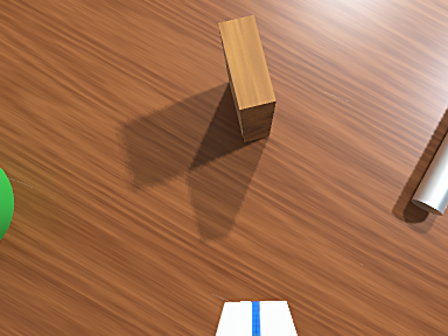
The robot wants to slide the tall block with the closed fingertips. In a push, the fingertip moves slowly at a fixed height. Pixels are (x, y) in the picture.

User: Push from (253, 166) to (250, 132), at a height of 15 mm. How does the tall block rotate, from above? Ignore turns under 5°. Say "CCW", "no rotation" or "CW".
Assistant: no rotation
